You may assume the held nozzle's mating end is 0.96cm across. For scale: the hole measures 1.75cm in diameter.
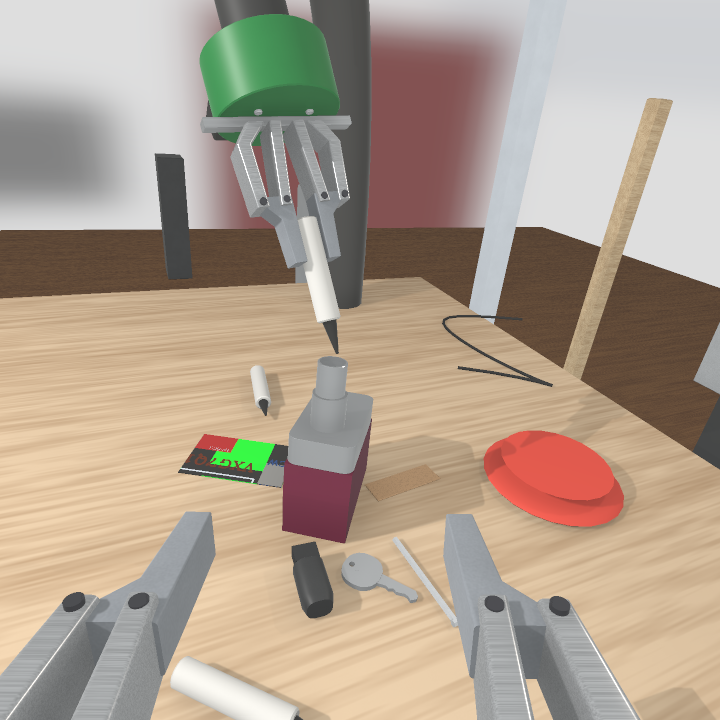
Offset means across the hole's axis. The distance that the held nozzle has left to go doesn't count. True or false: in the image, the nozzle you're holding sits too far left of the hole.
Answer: False
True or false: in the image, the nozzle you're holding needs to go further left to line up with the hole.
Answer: True
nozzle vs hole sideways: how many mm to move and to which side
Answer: 2.5 mm, left
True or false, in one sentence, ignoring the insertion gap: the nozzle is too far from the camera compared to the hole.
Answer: False, it is not too far from the camera.
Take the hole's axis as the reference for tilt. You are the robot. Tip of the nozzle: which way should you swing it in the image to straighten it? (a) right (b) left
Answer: b
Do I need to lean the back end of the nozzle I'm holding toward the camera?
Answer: Yes.
